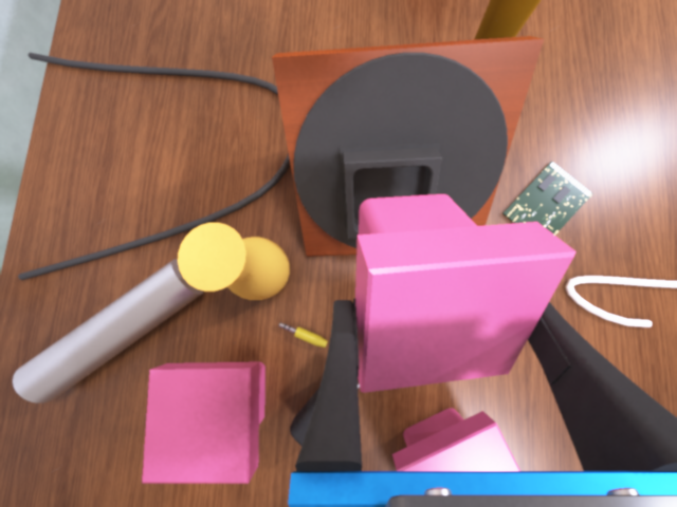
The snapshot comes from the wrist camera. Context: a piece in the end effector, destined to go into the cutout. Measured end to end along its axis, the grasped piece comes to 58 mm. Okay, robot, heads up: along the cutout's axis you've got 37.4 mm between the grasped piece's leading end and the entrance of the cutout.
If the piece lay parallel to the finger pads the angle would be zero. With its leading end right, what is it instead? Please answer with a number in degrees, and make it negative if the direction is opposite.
-7
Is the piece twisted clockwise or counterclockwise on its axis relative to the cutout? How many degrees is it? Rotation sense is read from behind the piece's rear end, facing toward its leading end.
3° clockwise
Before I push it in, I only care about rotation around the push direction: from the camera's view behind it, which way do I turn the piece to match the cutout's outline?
Counterclockwise
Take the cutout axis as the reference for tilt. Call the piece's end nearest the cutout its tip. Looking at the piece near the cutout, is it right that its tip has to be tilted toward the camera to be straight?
Yes
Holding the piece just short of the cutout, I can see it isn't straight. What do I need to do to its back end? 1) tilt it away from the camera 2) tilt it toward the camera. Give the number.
1
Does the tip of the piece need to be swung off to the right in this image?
Yes.
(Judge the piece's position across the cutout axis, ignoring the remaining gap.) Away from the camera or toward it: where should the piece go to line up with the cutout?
Away from it
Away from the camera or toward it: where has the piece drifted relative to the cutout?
Toward it
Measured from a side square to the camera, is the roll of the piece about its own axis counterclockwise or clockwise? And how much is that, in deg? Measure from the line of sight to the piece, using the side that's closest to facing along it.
29° clockwise
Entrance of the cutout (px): (390, 202)
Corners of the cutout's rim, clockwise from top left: (352, 170), (432, 165), (423, 229), (354, 233)
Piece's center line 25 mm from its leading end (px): (418, 268)
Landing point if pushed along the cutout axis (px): (390, 194)
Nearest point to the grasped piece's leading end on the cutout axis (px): (400, 243)
